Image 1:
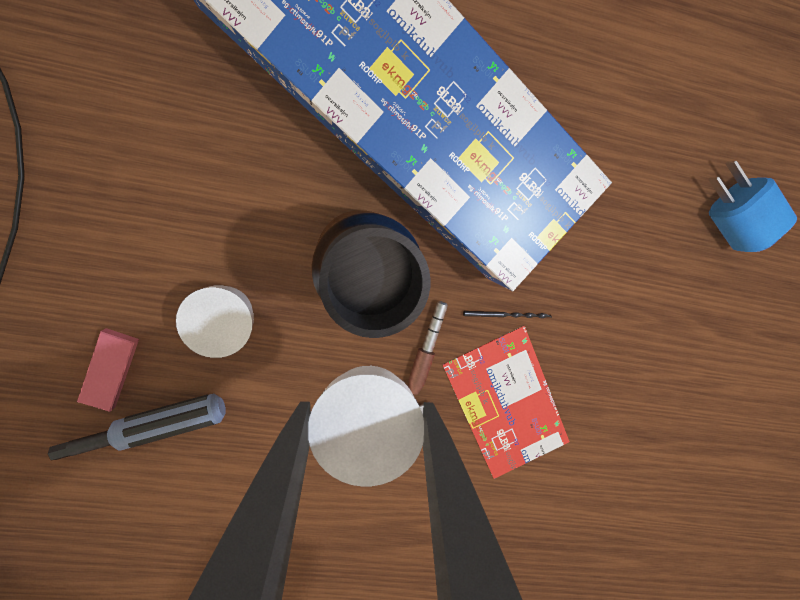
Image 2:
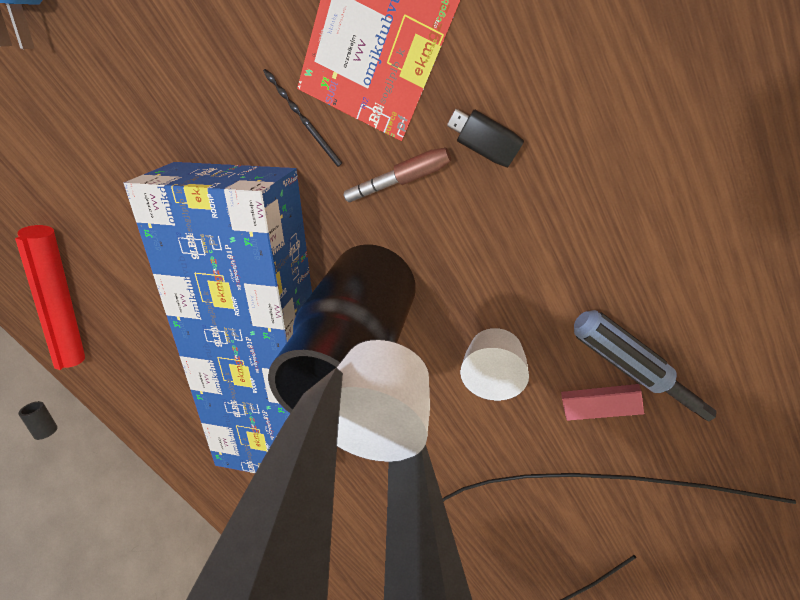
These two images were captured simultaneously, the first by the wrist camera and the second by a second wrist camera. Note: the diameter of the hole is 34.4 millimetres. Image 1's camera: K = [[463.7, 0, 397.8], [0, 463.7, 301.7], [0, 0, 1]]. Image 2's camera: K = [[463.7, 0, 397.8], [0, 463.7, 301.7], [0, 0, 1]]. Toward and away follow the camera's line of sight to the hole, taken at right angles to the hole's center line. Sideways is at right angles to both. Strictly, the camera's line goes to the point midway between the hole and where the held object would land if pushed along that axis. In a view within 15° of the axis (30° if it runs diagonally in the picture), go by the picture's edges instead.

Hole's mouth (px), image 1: (375, 284)
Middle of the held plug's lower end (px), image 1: (368, 405)
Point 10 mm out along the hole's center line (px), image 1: (378, 289)
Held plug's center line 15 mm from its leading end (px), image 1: (367, 421)
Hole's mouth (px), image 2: (314, 390)
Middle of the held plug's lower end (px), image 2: (386, 371)
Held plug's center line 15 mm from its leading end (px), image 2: (375, 406)
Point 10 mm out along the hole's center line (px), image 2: (305, 407)
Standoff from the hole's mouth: 11.4 mm
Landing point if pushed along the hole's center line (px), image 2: (394, 351)
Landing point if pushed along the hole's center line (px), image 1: (366, 392)
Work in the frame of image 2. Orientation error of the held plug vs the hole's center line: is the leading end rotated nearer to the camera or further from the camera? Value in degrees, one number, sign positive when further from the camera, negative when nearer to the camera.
-7
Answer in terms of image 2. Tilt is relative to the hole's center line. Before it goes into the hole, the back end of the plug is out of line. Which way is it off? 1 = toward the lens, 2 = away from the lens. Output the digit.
2
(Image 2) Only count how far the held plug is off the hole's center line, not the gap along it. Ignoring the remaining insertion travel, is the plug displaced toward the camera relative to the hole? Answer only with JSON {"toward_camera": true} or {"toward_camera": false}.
{"toward_camera": true}
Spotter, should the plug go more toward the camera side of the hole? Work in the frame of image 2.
No
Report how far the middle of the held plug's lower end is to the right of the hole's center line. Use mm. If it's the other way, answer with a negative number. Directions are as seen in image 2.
21.1
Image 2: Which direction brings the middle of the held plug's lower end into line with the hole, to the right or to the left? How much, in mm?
Left, 21.1 mm
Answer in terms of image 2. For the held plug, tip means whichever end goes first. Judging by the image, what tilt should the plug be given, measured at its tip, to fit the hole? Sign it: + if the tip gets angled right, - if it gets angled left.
3°
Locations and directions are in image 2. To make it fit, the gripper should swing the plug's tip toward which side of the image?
Right
